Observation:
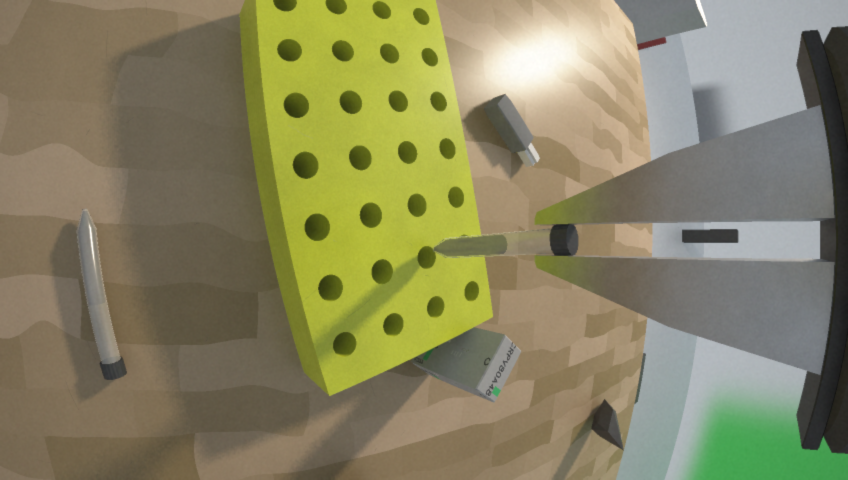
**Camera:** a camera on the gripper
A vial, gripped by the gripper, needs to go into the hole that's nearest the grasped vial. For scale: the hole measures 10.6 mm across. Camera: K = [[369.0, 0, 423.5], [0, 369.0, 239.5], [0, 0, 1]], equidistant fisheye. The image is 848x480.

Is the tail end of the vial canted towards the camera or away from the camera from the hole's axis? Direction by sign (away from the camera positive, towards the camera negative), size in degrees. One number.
7
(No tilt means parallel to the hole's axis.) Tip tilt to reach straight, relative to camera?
7° away from the camera.
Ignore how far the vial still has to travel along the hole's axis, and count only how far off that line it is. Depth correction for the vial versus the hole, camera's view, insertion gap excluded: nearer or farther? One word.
nearer
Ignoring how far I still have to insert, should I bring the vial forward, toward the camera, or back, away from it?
I should bring it forward.
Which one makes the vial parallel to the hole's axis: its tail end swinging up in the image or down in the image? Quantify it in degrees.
Down, 4 deg
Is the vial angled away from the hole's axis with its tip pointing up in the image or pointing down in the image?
Down
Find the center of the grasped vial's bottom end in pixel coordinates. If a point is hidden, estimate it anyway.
(434, 248)
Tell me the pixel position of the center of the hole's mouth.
(426, 257)
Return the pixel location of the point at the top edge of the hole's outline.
(427, 245)
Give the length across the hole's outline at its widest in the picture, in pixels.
23 px
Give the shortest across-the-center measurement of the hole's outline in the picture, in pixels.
18 px
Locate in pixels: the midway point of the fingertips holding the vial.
(539, 240)
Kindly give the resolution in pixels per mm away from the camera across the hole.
1.7
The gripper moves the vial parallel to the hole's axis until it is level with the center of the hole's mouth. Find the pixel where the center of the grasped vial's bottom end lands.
(431, 248)
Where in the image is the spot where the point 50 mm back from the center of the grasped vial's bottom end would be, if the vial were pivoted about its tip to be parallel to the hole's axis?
(522, 251)
